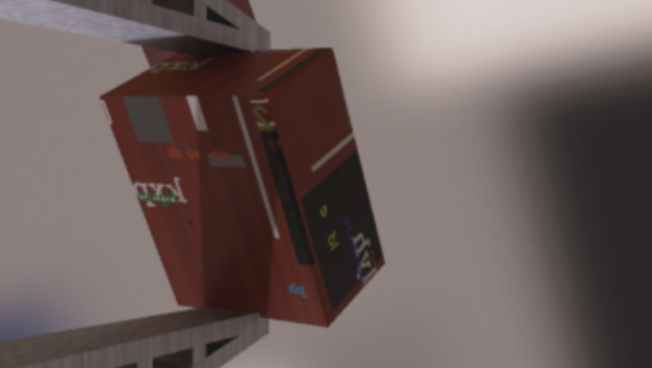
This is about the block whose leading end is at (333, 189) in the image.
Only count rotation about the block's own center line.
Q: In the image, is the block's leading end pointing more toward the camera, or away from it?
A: toward
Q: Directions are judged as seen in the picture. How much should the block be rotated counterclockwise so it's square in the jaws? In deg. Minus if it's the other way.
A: -28
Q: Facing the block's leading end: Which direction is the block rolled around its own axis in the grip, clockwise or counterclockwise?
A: counterclockwise
